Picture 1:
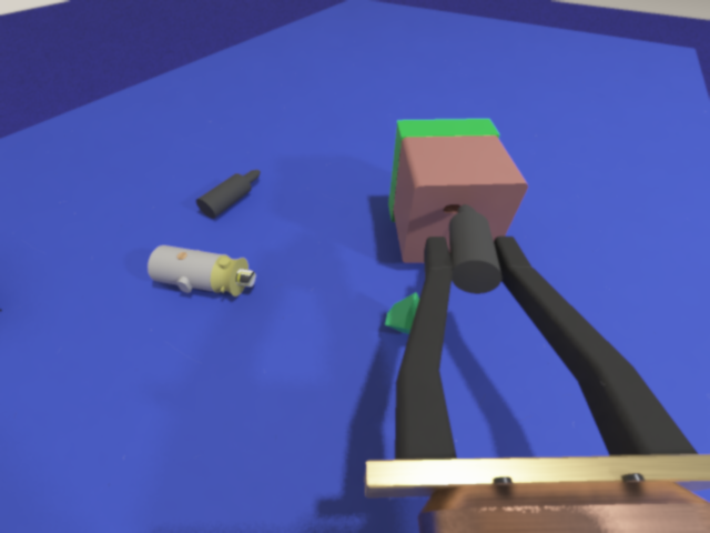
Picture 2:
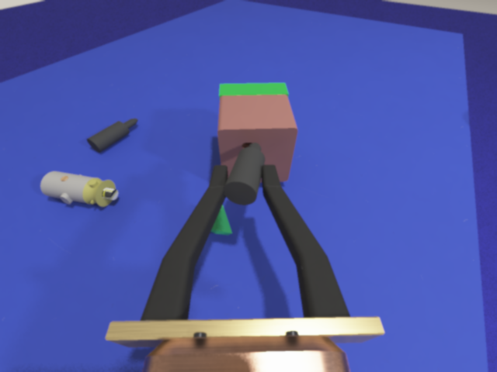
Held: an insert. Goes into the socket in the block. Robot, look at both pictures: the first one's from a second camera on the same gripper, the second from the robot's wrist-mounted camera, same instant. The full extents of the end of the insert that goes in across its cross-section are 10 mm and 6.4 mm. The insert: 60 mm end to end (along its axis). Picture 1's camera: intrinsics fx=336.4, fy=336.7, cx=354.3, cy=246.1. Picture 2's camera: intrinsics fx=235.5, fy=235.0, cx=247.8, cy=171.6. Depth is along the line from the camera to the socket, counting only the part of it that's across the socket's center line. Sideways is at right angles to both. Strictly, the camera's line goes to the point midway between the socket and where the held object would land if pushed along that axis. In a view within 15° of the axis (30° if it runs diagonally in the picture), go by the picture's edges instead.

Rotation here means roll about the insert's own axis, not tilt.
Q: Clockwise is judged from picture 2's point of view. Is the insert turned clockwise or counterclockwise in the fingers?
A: clockwise
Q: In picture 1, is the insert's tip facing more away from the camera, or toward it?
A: away
